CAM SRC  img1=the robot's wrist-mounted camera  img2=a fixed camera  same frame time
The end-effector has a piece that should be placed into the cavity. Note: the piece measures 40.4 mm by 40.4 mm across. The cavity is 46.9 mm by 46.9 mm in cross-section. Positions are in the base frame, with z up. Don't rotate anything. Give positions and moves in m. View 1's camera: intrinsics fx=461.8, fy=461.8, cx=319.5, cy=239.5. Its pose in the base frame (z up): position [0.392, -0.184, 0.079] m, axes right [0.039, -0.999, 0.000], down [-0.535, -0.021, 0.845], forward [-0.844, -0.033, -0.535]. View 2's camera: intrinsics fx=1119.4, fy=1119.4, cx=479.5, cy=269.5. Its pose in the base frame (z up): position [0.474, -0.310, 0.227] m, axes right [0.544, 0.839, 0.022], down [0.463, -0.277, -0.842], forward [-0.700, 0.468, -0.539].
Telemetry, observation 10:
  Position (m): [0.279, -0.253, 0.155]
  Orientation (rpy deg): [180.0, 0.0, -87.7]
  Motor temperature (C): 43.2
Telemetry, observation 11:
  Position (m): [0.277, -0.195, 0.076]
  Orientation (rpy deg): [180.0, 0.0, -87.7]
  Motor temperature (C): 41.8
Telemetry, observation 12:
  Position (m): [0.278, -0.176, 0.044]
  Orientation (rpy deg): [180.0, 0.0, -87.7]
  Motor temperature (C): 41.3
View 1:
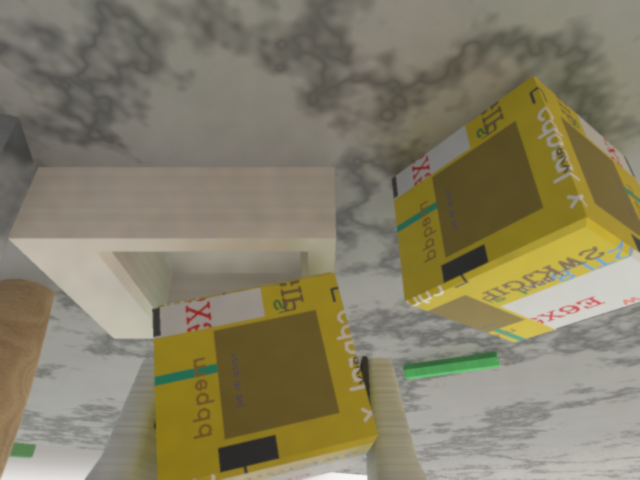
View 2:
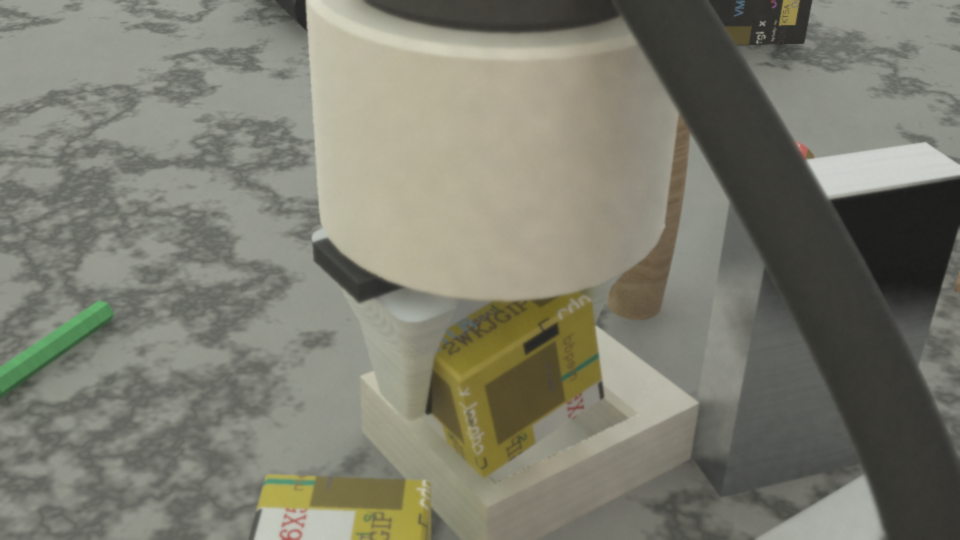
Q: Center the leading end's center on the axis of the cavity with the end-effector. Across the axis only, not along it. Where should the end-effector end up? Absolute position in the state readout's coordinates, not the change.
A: [0.269, -0.165, 0.044]
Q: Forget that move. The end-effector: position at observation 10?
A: [0.279, -0.253, 0.155]
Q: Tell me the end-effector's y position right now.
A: -0.176
